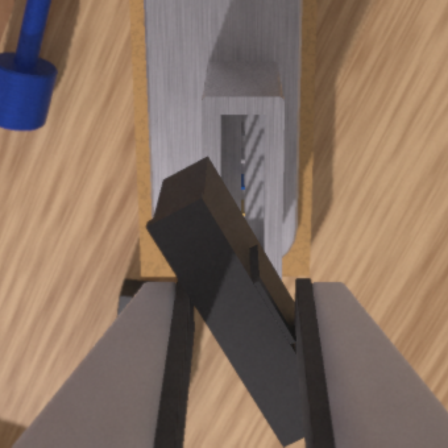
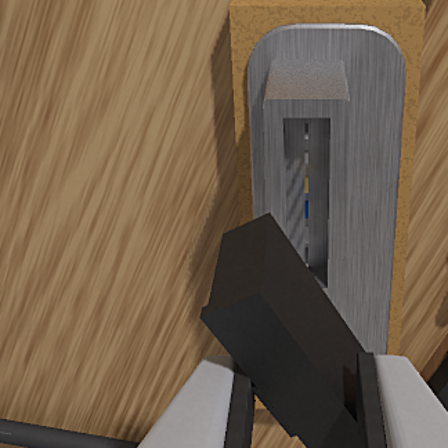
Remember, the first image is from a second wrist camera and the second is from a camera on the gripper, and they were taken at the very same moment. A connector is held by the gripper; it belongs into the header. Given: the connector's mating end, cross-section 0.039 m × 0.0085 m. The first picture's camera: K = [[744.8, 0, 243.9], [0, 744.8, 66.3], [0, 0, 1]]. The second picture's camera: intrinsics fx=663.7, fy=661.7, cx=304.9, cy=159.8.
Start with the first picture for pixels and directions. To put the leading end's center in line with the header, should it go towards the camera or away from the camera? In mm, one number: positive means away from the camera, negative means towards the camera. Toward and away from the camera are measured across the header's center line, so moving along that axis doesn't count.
3
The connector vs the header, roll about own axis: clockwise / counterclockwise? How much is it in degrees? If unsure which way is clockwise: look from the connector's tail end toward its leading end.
Counterclockwise, 29°
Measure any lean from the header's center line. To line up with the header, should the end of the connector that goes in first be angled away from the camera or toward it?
toward
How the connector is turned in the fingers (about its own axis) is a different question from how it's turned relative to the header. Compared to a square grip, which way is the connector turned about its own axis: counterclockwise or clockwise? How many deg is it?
Counterclockwise, 29°
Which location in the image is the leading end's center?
(242, 262)
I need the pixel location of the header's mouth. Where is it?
(243, 204)
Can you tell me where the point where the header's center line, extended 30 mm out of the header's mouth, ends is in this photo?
(243, 286)
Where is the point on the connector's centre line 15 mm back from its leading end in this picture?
(243, 309)
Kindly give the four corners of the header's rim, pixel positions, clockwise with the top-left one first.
(220, 114), (265, 114), (264, 288), (222, 289)
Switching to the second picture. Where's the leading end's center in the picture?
(306, 307)
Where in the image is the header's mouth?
(306, 208)
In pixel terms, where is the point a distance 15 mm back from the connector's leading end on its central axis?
(305, 375)
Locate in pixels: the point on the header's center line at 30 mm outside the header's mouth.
(306, 299)
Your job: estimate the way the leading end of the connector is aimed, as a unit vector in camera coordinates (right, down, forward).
[0.01, -0.48, 0.88]
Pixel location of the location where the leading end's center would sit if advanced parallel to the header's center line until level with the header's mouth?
(307, 221)
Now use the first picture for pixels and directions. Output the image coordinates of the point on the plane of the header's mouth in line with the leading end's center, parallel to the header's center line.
(242, 190)
